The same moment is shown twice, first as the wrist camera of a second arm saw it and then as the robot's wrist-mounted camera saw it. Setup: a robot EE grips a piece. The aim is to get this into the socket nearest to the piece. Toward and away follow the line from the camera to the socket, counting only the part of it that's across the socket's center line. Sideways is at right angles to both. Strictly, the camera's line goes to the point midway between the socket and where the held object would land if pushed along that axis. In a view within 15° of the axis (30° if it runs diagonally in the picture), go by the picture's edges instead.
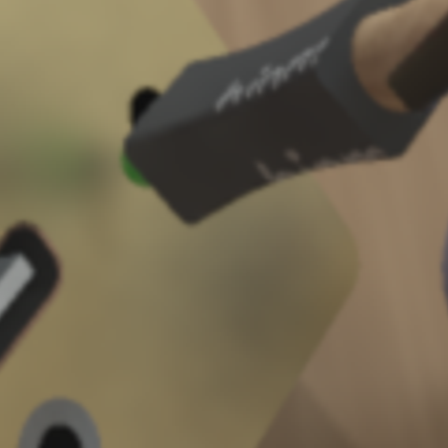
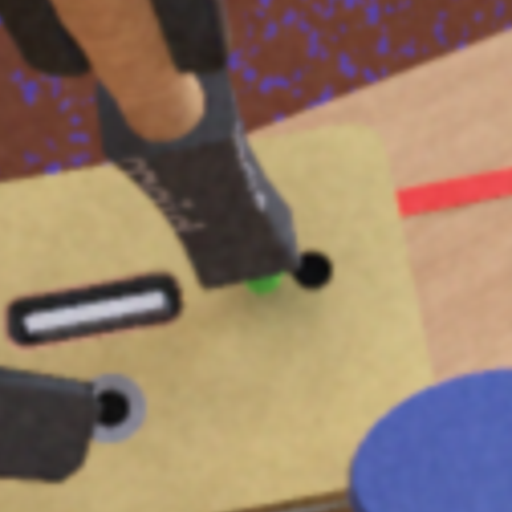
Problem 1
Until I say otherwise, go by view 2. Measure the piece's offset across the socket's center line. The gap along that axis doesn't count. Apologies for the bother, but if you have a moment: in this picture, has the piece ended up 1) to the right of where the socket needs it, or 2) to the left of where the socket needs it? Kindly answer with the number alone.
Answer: 2

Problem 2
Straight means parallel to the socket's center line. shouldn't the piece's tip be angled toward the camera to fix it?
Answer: no

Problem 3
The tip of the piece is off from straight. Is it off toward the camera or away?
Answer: toward
